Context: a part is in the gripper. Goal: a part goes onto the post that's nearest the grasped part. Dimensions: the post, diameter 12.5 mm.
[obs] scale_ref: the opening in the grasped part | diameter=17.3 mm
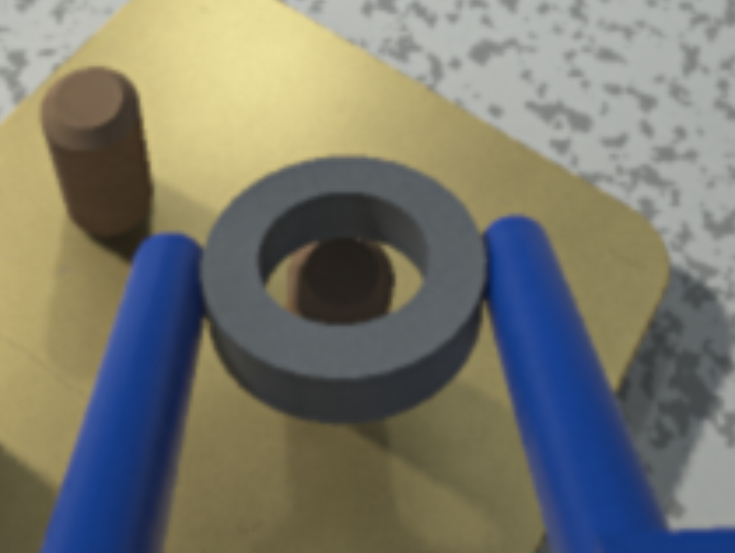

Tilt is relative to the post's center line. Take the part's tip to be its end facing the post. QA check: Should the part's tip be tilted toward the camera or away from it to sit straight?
The tip should be tilted 17° away from the camera.

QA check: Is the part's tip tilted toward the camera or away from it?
The tip is tilted 17° toward the camera.

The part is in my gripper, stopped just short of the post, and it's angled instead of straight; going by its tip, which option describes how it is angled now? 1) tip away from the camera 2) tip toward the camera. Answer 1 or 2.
2

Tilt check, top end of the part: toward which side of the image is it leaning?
Left

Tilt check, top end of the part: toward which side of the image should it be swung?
Right

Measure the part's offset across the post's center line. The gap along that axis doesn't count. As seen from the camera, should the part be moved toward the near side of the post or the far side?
far

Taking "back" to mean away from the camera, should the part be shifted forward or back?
back

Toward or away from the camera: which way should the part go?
Away from the camera
